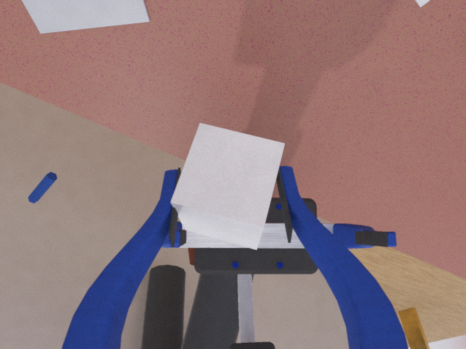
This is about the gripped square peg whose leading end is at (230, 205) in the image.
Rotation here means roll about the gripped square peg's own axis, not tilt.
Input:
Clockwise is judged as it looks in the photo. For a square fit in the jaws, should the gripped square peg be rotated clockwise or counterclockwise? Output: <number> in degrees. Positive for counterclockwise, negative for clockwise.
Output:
18
